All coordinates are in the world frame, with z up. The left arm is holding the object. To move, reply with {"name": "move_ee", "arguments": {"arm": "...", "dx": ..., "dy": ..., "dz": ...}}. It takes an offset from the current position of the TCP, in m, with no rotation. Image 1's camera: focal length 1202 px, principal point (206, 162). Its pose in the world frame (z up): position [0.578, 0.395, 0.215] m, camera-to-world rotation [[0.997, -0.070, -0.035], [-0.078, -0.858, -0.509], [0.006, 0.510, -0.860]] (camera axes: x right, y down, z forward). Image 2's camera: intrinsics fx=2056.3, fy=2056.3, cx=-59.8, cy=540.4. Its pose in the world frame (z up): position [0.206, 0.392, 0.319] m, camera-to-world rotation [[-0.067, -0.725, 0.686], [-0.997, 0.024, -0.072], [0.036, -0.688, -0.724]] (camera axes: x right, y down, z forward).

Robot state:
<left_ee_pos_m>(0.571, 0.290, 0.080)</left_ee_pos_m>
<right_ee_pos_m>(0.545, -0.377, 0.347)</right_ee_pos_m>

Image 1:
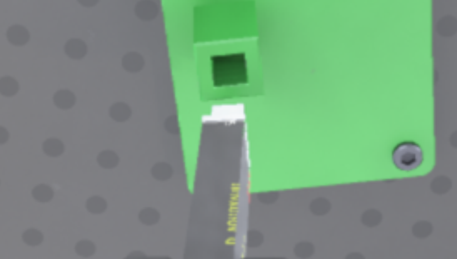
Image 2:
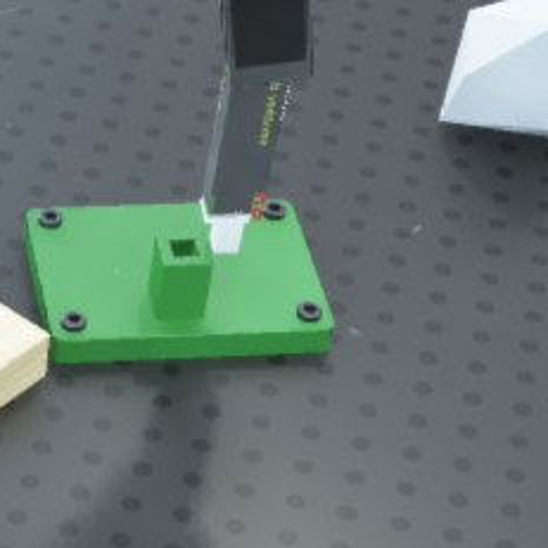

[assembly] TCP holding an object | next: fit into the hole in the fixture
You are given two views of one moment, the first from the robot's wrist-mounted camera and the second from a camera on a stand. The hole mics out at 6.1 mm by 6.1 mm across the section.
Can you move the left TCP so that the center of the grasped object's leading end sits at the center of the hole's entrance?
{"name": "move_ee", "arguments": {"arm": "left", "dx": 0.001, "dy": 0.009, "dz": -0.001}}
